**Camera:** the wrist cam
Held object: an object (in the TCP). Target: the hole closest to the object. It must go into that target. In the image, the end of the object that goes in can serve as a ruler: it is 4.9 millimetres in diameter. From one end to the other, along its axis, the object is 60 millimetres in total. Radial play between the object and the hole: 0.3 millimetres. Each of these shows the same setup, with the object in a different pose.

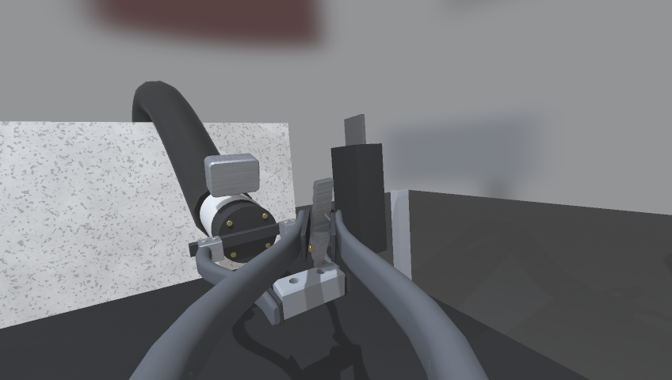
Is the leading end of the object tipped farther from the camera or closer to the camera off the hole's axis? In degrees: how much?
Farther, 17 deg
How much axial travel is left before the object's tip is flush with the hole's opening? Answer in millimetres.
0.8 mm

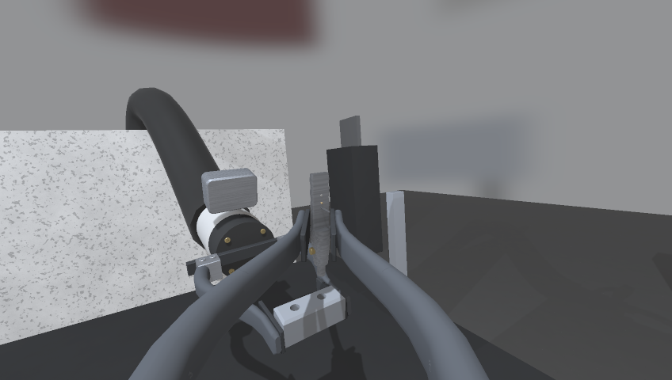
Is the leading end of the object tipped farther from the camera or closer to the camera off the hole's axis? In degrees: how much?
0 deg
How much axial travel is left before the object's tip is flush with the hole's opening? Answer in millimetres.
14.9 mm

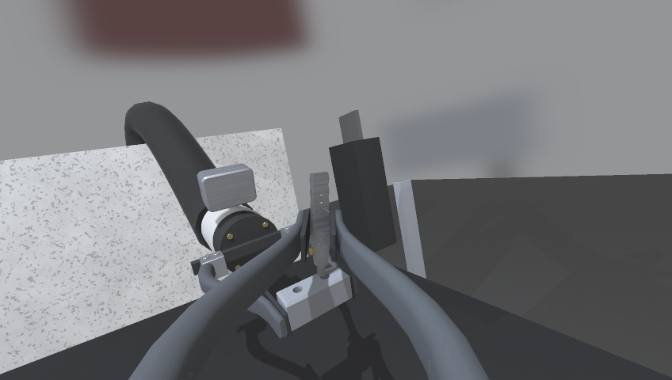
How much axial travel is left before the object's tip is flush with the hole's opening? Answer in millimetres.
0.4 mm

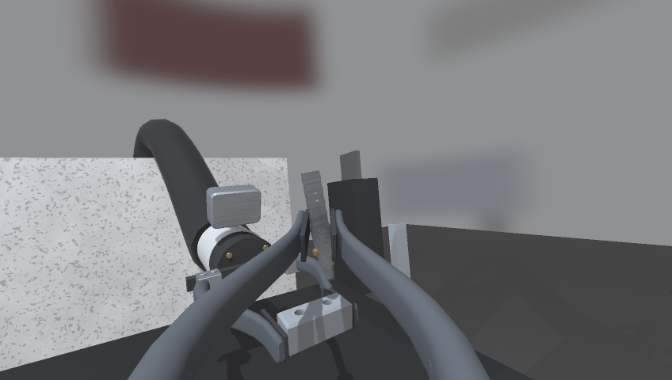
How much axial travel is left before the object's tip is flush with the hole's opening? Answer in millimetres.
15.1 mm

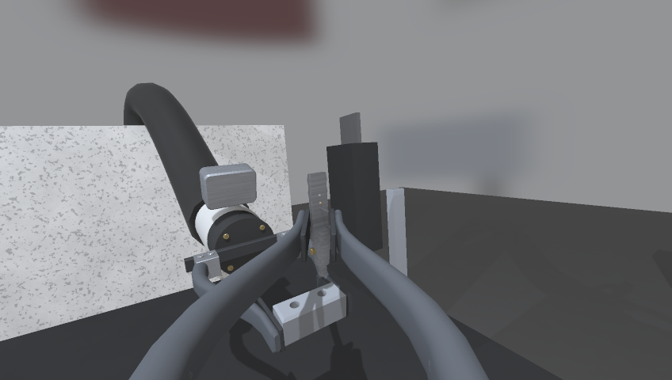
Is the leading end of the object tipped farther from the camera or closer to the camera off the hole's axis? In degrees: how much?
Closer, 1 deg
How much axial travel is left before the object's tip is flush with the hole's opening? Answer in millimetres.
10.8 mm

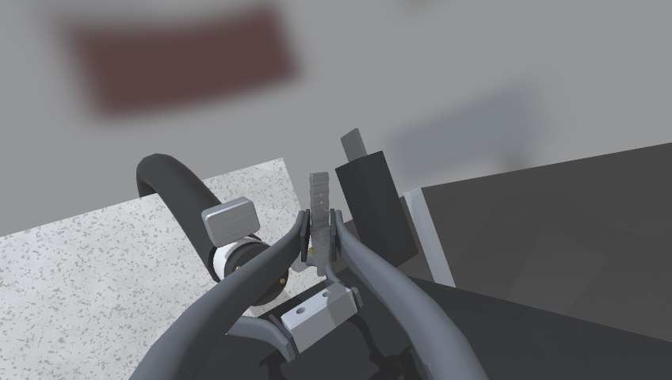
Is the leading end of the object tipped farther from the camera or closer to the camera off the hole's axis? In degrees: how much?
Farther, 8 deg
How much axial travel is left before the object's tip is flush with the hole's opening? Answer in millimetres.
11.8 mm

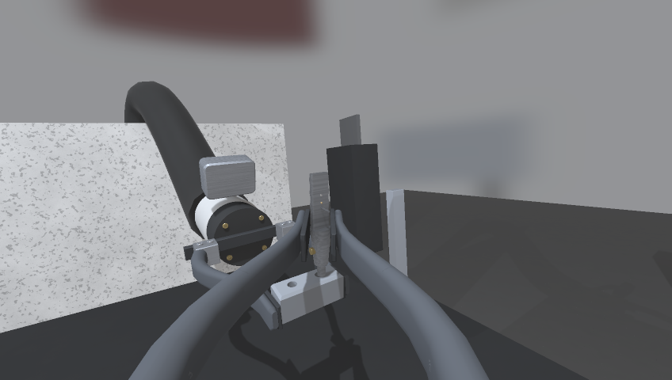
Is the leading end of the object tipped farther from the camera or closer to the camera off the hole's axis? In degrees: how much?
0 deg
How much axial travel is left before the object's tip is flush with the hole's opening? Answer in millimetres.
1.1 mm

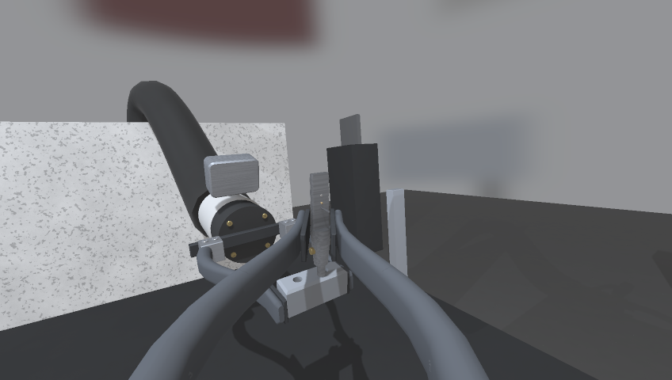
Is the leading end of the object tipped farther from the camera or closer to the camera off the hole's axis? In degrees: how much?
0 deg
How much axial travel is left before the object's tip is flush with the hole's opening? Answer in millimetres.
0.7 mm
